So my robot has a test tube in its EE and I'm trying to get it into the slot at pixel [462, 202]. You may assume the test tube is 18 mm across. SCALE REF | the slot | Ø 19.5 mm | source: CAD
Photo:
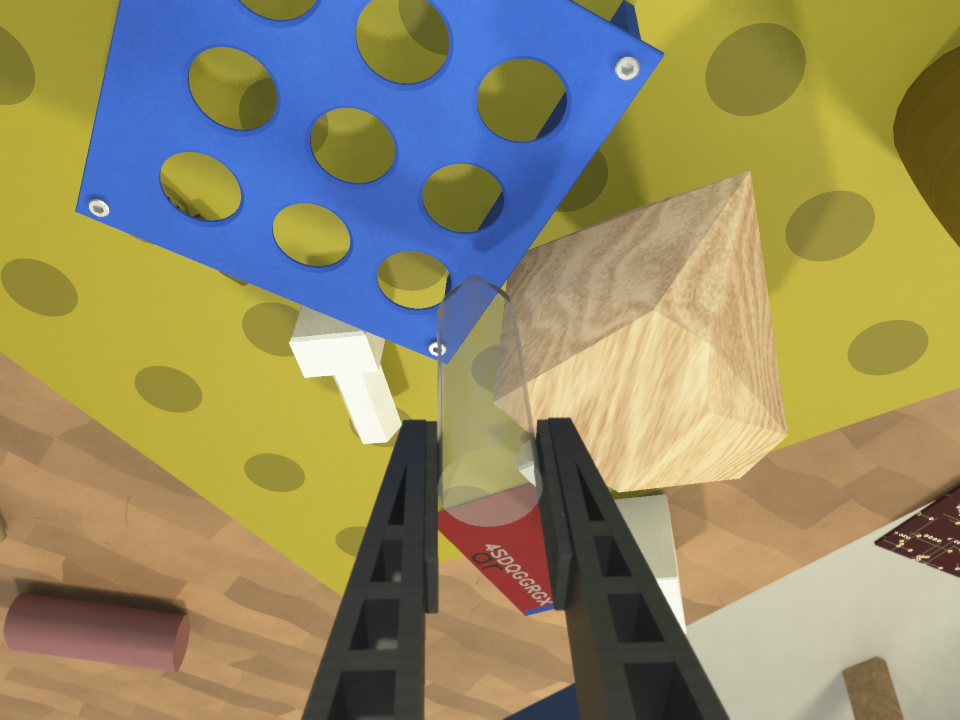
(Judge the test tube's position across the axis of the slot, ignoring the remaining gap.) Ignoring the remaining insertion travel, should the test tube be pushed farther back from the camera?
No.
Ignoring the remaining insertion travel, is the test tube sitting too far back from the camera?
Yes.
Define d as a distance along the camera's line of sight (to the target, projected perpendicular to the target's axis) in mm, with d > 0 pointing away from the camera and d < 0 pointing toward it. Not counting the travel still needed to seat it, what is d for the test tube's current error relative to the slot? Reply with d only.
17.4
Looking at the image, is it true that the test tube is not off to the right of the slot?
No
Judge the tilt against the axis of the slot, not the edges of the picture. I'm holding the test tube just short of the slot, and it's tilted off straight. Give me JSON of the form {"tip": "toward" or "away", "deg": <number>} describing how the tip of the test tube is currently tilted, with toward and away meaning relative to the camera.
{"tip": "away", "deg": 10}
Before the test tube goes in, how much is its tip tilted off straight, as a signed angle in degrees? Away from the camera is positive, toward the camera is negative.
+10°
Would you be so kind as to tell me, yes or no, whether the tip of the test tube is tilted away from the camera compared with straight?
Yes
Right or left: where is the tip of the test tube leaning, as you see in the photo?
left
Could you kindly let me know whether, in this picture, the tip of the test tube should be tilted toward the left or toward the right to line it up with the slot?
The tip should be tilted toward the right.
